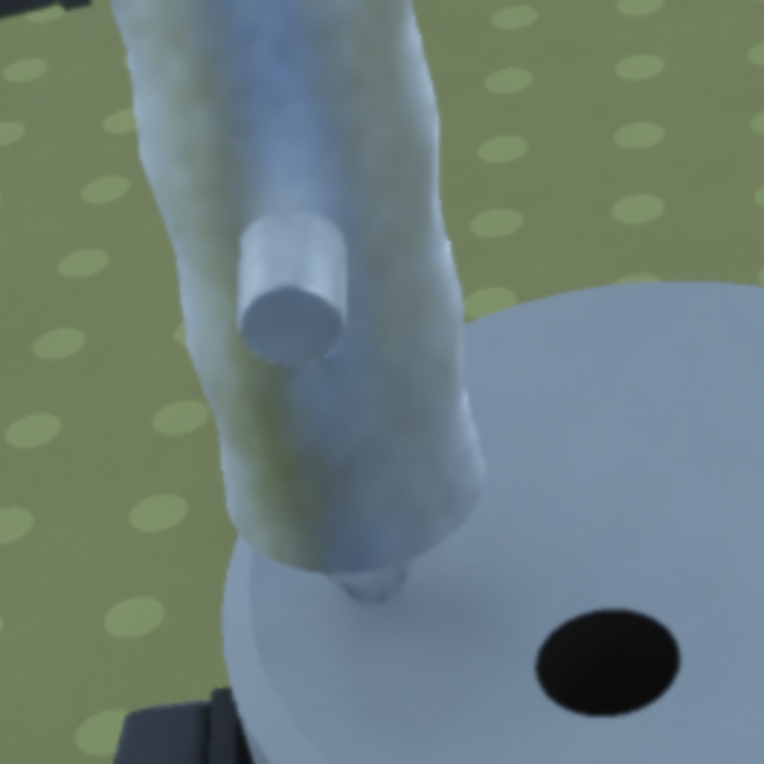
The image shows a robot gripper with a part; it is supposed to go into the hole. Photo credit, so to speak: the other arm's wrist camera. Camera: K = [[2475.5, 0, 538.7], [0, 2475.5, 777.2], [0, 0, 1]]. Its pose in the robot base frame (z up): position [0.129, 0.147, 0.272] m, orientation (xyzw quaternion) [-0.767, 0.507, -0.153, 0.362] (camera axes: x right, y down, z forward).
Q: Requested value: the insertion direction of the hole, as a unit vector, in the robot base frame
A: [0.09, 0.07, -0.99]

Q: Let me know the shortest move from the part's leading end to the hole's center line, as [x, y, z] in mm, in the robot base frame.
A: [-0.4, -10.1, -0.8]

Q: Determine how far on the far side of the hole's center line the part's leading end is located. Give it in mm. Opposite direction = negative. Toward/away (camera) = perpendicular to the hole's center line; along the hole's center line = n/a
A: 6

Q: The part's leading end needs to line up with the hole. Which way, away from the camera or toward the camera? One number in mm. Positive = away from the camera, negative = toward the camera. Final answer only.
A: -6

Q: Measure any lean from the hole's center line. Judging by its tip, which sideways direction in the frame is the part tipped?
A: Left

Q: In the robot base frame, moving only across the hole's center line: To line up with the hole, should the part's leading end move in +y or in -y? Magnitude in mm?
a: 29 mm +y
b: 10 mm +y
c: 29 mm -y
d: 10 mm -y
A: d

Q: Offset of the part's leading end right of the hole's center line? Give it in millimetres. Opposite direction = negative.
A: -8
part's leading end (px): (374, 583)
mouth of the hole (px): (607, 662)
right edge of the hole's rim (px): (679, 649)
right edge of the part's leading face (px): (401, 579)
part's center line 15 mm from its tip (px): (316, 276)

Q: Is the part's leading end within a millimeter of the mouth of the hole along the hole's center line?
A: yes
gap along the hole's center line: 0 mm
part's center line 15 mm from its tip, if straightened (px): (304, 278)
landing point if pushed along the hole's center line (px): (375, 586)
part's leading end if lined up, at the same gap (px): (607, 658)
